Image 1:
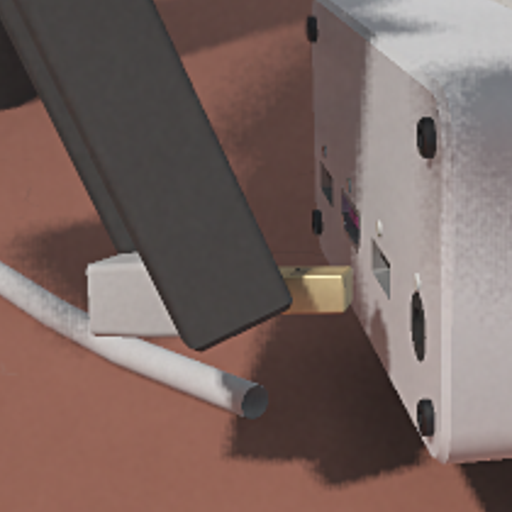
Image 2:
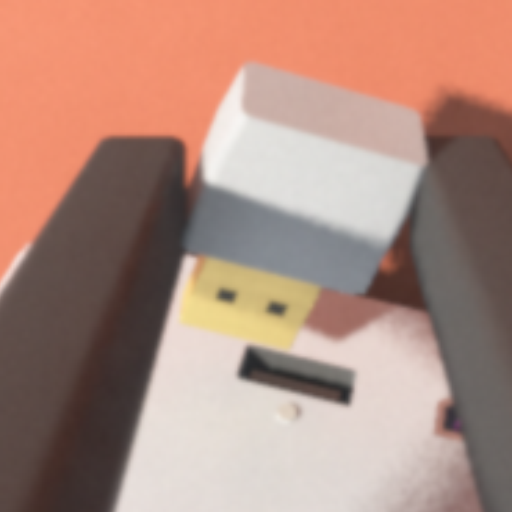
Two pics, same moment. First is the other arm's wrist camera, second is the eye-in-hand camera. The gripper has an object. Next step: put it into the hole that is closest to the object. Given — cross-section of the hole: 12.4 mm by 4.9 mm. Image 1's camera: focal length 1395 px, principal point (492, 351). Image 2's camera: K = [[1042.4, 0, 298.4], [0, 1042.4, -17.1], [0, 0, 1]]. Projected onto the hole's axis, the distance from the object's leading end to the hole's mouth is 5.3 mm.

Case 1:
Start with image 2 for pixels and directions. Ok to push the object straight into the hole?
Not yet. Swing the object's back end 14° left, pivoting on its leading end. Roll it 12° clockwise, as seen from its back end. Move the object 7 mm right and 1 mm toward the camera. Then push it straight in.

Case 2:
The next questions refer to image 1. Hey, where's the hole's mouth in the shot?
(380, 267)

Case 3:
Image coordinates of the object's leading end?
(348, 288)

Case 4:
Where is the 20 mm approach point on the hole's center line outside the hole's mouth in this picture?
(221, 277)

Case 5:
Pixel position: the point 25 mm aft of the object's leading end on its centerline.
(142, 292)

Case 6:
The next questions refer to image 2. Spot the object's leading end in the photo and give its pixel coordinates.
(235, 321)

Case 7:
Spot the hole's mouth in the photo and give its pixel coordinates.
(297, 374)

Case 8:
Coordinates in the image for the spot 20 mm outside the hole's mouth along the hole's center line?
(318, 232)

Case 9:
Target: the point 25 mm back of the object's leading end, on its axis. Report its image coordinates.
(318, 145)

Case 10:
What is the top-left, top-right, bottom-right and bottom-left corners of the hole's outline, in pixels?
(246, 342), (358, 370), (350, 407), (234, 378)

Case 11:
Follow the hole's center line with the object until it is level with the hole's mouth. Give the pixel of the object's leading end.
(231, 356)

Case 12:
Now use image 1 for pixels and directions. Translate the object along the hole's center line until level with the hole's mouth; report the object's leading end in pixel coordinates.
(391, 286)

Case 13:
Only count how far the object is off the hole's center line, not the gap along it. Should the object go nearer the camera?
No

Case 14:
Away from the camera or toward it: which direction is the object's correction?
Away from the camera.
